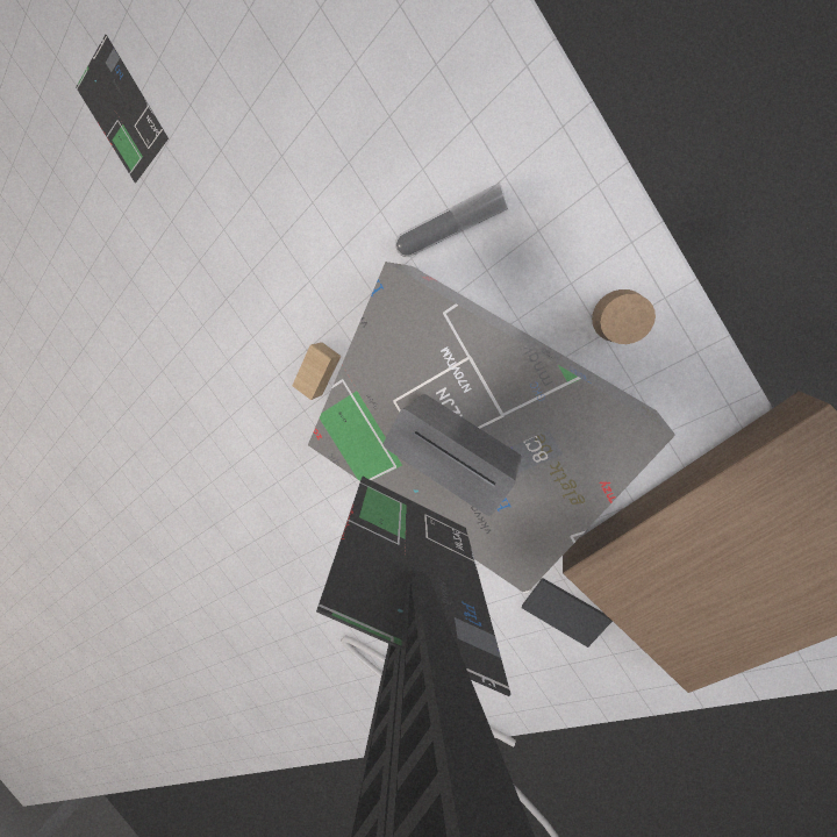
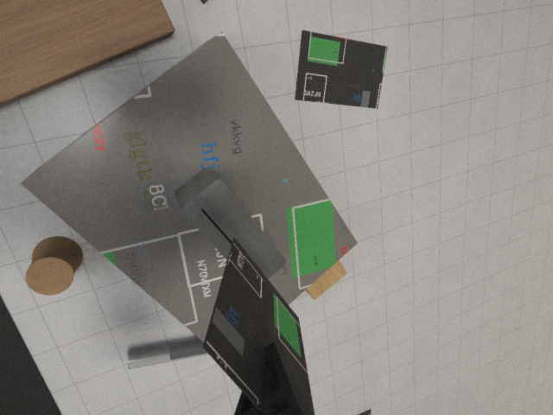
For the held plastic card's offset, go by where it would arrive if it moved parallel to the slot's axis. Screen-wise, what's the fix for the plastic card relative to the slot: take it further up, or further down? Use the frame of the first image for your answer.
Take it further up on the screen.
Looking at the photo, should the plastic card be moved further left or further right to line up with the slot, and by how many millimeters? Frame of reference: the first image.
Further right, 5.3 mm
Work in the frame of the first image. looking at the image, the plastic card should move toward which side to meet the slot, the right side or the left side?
the right side
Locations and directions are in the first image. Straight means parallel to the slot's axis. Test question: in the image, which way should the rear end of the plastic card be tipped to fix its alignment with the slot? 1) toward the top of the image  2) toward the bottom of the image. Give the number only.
2
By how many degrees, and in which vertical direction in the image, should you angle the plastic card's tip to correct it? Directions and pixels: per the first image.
5° up
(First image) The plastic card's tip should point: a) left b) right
b
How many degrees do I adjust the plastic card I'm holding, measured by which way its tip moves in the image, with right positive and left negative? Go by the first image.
20°
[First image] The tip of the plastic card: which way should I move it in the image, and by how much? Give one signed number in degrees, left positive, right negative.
-20°
